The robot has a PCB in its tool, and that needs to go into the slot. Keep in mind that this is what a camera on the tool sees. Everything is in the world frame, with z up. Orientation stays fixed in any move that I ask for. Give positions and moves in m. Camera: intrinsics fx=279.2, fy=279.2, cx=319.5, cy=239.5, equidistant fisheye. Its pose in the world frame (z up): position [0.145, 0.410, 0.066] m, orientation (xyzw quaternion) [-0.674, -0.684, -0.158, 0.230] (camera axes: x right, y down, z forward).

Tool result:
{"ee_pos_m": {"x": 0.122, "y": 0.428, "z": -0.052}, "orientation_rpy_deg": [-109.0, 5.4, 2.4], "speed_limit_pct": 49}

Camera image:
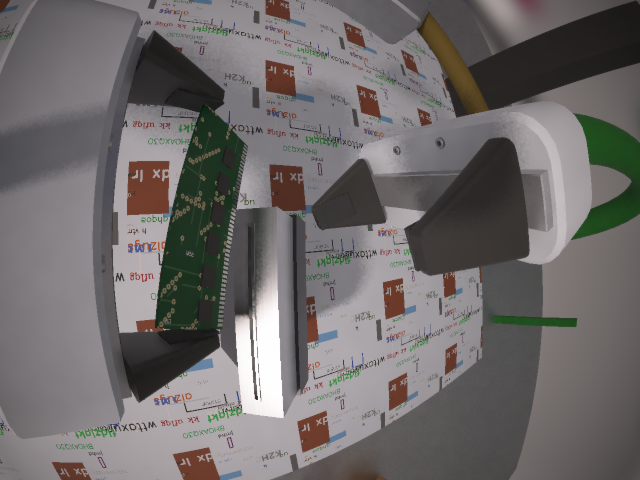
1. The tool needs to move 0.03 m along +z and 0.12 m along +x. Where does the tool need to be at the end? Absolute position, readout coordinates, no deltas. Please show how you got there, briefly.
Now at {"x": 0.122, "y": 0.428, "z": -0.052}
Move by {"x": 0.120, "y": 0.000, "z": 0.030}
x: 0.122 + 0.120 = 0.242
y: 0.428 + 0.000 = 0.428
z: -0.052 + 0.030 = -0.022
Answer: {"x": 0.242, "y": 0.428, "z": -0.022}

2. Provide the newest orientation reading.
[-109.0, 5.4, 2.4]
